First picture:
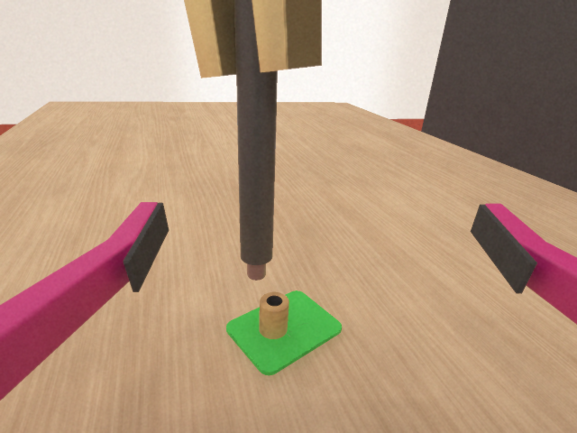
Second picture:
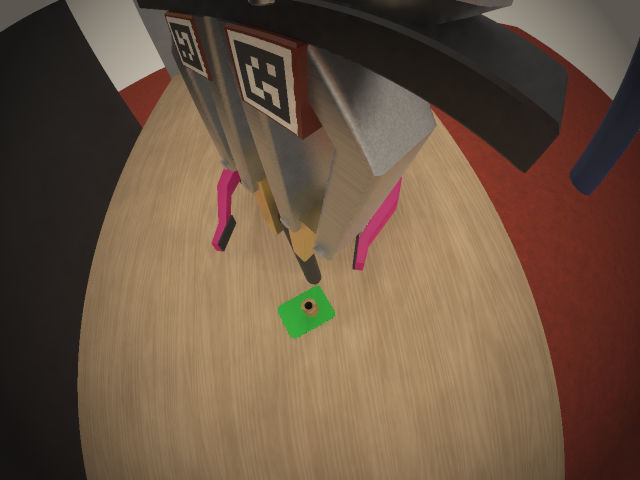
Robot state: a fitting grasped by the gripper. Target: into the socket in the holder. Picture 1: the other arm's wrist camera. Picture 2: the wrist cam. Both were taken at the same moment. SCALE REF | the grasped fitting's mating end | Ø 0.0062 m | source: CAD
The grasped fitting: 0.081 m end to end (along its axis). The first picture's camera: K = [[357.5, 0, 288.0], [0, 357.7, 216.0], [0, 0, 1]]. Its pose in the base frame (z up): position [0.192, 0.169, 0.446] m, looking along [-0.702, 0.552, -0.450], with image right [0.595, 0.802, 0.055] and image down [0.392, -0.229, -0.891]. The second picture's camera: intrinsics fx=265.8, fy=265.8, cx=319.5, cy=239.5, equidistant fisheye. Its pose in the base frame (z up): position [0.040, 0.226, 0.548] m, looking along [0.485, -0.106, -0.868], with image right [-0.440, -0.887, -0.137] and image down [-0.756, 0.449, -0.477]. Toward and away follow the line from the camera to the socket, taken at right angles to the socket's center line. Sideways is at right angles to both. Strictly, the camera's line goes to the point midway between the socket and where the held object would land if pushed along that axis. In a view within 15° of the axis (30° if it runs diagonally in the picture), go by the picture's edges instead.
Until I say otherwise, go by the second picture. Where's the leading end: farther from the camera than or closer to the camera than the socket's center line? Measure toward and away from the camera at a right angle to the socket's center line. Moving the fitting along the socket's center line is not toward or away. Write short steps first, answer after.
The second picture: leading end at (315, 280), socket at (308, 305)
The first picture: leading end at (256, 274), socket at (274, 300)
Let g be the gap along the axis, d the offset away from the second picture's camera, and s the offset to the right in the second picture
s ≈ 13.3 mm
In the second picture it looks 11.4 mm out along the axis: 0.31 g + 0.95 d - 0.1 s = 11.4
In the first picture it looks 8.2 mm out along the axis: 0.76 g - 0.5 d - 0.4 s = 8.2
Solving: g = 21.9 mm, d = 6.3 mm
Final answer: farther

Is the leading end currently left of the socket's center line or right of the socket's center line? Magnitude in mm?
right, 13.3 mm

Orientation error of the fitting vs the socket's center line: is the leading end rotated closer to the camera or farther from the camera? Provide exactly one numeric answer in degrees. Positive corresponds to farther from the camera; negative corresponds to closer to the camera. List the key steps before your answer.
Leading end at (315, 280)
30 mm back along its center line: (308, 263)
If it were straight, that would be at (307, 263)
The difference has a component of 0.2 px farther from the camera
At about 1.51 px/mm, that's 0.2 / 1.51 = 0.1 mm
Its back end leans asin(0.1 / 30) = 0° that way
Final answer: 0
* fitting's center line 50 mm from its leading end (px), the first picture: (256, 124)
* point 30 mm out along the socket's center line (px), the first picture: (277, 234)
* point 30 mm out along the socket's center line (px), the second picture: (300, 294)
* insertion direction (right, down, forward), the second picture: [0.14, 0.48, 0.87]
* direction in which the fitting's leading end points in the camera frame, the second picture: [0.12, 0.49, 0.86]
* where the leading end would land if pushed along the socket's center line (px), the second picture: (319, 290)
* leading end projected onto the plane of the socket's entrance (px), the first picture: (255, 324)
